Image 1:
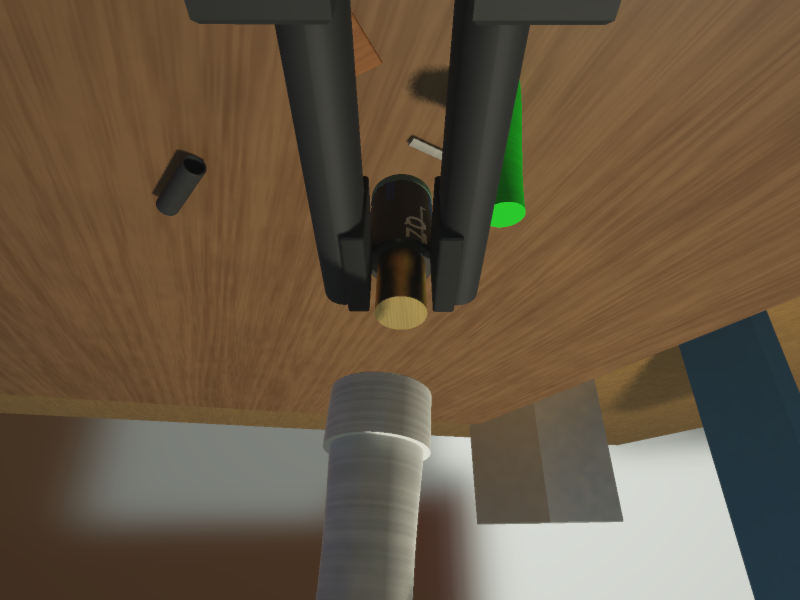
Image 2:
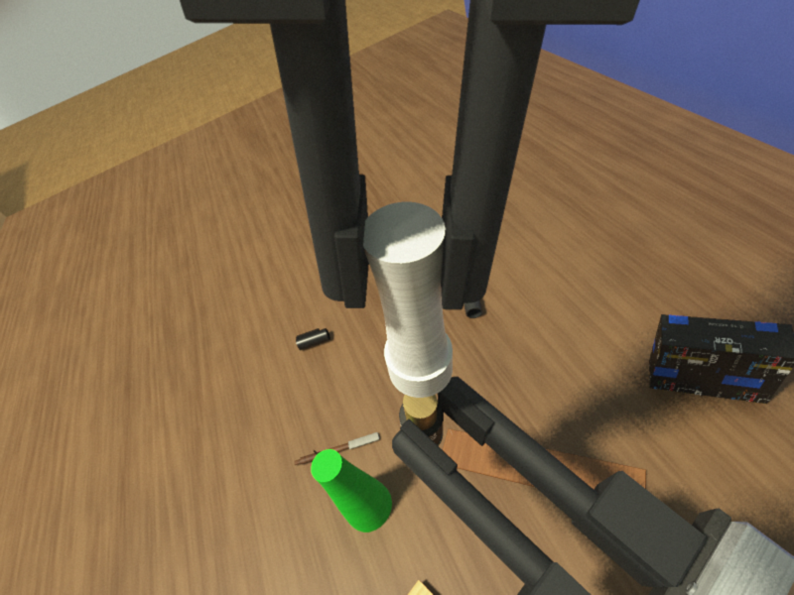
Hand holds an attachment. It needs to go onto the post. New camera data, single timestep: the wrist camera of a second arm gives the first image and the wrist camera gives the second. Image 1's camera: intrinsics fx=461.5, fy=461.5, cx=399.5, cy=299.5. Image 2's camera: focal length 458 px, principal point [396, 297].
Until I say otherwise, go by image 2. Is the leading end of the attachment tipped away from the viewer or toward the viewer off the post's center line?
toward
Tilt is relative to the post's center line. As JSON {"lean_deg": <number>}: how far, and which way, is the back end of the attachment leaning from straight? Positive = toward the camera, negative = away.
{"lean_deg": -6}
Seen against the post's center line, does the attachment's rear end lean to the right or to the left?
left
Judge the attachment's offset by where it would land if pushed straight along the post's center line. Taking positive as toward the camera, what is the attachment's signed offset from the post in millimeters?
-6.2 mm
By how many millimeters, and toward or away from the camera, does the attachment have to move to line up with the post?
6.2 mm toward the camera.
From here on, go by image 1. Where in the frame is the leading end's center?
[381, 393]
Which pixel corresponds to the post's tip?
[401, 313]
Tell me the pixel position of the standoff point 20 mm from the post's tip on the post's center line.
[400, 370]
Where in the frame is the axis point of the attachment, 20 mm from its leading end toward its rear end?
[375, 468]
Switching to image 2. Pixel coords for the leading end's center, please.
[420, 368]
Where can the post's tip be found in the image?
[420, 401]
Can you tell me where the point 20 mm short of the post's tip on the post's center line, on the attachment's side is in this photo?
[418, 386]
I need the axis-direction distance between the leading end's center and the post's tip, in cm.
2.53
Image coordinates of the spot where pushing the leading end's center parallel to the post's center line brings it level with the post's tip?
[422, 388]
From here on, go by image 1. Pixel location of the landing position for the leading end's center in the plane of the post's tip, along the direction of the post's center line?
[383, 320]
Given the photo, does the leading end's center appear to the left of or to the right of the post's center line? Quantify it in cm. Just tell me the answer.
0.52 cm left
